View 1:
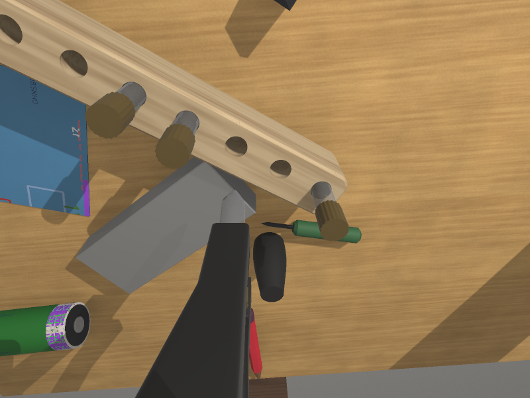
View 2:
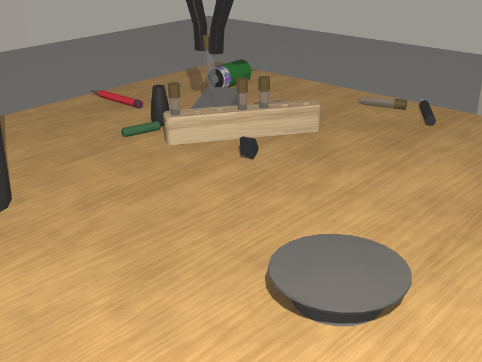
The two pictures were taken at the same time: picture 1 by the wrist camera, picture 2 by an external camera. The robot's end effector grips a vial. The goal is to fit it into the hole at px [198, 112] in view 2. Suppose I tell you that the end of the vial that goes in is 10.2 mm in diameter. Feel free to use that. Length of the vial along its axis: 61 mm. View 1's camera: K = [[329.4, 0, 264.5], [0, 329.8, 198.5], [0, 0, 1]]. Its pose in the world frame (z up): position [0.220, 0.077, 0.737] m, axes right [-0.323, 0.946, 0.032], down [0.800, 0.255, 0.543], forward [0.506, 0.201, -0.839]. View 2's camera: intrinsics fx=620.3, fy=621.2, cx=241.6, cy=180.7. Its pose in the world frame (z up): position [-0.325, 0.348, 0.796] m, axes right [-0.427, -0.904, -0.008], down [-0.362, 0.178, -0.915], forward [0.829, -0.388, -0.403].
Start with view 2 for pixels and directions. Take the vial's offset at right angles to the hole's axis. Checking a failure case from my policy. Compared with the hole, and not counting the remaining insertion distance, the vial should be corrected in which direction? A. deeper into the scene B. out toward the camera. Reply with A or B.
B
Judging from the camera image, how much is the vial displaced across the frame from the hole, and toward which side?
16.6 mm toward the right
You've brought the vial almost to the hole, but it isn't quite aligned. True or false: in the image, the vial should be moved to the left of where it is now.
True
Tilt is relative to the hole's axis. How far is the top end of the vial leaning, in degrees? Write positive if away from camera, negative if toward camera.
+2°
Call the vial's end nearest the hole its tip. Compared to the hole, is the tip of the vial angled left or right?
Right.
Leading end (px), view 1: [234, 192]
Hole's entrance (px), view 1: [280, 169]
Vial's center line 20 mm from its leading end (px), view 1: [232, 220]
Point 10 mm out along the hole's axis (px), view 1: [282, 179]
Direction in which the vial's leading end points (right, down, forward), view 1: [-0.04, -0.58, 0.81]
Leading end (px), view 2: [212, 90]
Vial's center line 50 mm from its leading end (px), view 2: [209, 45]
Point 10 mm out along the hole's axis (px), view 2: [197, 103]
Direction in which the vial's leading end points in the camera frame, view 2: [0.04, 0.92, 0.38]
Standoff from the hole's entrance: 19.9 mm
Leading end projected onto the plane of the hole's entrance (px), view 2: [212, 107]
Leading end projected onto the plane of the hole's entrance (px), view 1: [236, 171]
